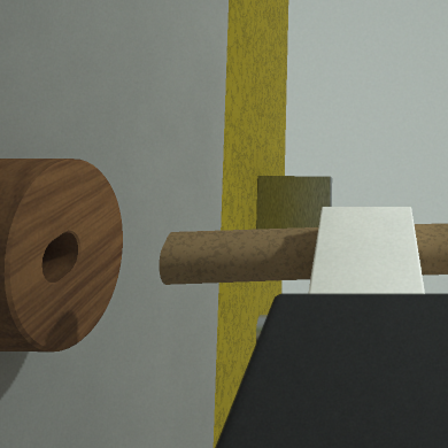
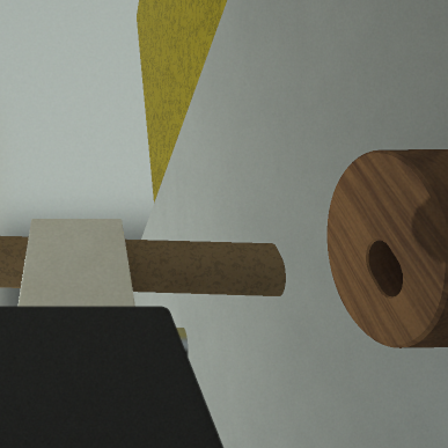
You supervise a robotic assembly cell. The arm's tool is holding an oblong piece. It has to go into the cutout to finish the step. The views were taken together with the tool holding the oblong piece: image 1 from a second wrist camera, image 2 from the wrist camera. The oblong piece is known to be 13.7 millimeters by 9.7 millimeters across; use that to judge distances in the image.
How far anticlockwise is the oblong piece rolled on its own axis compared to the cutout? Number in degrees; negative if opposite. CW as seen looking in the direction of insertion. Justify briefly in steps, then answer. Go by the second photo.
Across its tip, its midline runs from (271, 285) to (279, 252)
Matched to the cutout, that would run from (270, 282) to (280, 255)
So it's rolled about 12° anticlockwise
Answer: 12
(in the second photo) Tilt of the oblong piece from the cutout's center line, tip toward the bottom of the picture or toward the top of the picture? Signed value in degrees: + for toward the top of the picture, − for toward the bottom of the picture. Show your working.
Tip at (275, 269)
50 mm back along its center line: (62, 263)
If it were straight, that would be at (62, 272)
The difference has a component of 9.8 px toward the top of the picture
At about 4.3 px/mm, that's 9.8 / 4.3 = 2.3 mm
Its rear end leans asin(2.3 / 50) = 3° that way, so its tip points toward the bottom of the picture
Answer: -3
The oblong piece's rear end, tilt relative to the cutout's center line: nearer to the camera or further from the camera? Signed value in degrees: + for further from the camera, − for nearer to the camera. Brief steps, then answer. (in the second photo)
If it were straight, the oblong piece would be seen about 68° from end-on
It's seen about 71° from end-on
Its rear end leans 71 - 68 = 3° further from the camera, so its tip points nearer to the camera
Answer: 3
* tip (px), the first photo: (169, 257)
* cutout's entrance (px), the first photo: (62, 256)
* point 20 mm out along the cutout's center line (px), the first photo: (146, 257)
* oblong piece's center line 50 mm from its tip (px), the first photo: (380, 250)
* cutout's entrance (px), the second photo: (383, 267)
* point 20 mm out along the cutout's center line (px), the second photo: (298, 269)
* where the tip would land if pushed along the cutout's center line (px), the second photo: (383, 267)
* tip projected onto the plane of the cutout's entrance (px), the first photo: (62, 256)
